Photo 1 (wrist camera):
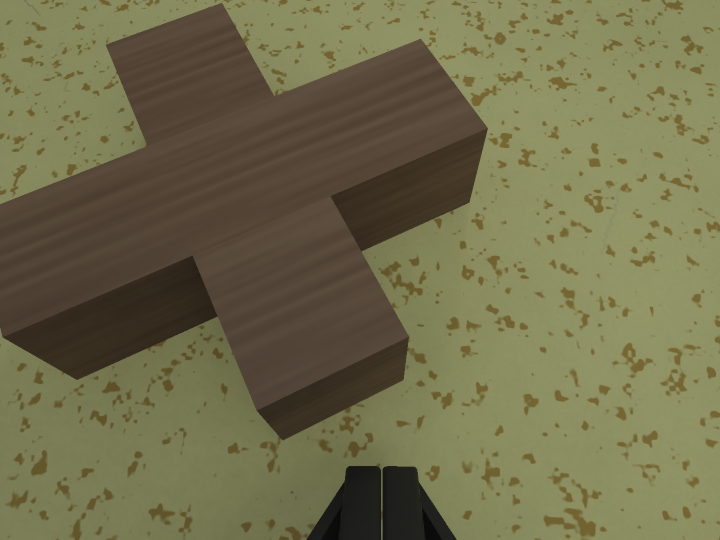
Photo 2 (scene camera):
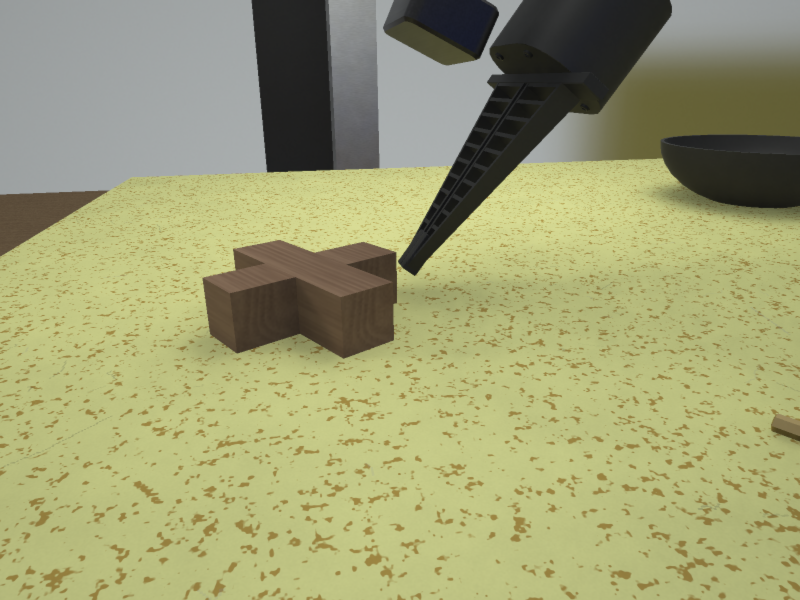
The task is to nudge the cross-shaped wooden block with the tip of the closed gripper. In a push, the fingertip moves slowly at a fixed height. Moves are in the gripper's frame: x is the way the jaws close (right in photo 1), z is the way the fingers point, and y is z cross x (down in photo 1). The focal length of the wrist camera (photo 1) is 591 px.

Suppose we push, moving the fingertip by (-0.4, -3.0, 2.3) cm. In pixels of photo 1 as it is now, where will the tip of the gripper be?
(361, 285)

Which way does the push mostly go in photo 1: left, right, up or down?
up

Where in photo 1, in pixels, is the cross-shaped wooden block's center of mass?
(250, 207)

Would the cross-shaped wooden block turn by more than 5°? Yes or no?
Yes

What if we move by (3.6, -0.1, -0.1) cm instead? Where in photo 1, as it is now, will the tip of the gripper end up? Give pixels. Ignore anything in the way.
(594, 491)

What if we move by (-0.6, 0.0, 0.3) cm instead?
(350, 478)
